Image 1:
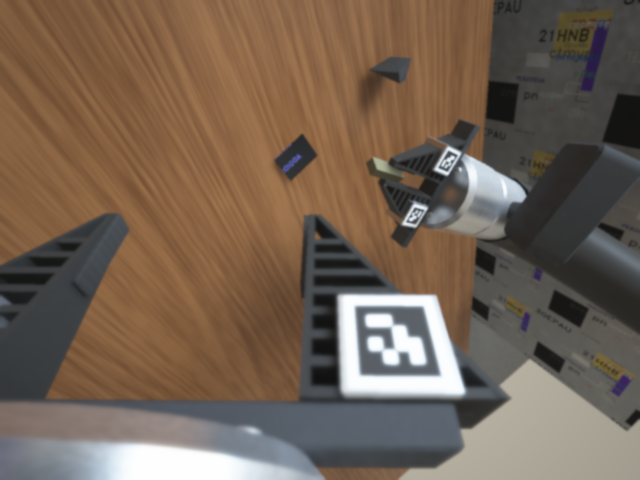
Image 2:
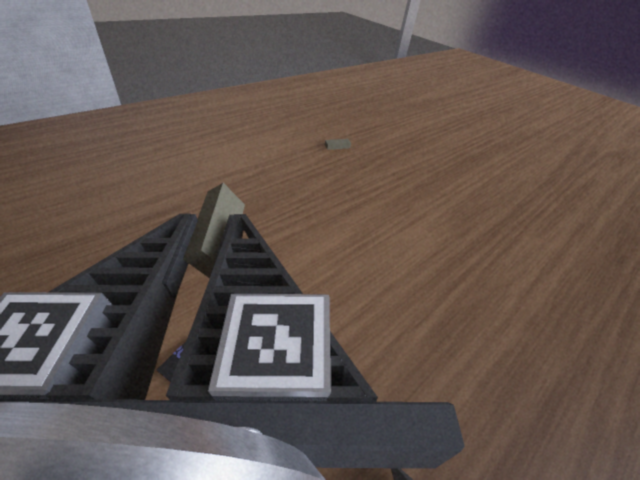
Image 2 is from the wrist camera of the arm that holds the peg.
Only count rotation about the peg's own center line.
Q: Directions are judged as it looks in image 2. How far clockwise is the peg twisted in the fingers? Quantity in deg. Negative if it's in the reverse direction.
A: -30.3
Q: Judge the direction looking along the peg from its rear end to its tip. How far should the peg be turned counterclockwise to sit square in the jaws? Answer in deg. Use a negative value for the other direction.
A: -30.3
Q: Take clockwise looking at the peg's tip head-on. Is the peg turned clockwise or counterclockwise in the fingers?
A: clockwise
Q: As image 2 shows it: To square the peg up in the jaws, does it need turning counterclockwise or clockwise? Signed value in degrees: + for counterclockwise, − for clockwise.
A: -30.3
